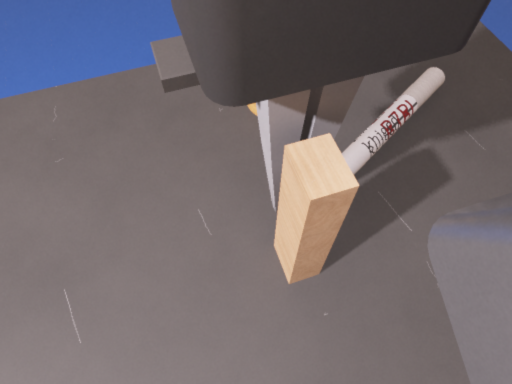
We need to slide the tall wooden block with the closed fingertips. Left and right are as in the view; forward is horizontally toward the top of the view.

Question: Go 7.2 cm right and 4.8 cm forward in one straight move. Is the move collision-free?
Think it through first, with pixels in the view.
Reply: Path of the gripper's tip: (286, 206) to (389, 144)
Height above the table: 1.3 cm to 1.3 cm
After 2.2 cm, a finger hits the marker at (325, 179).
Answer: No.
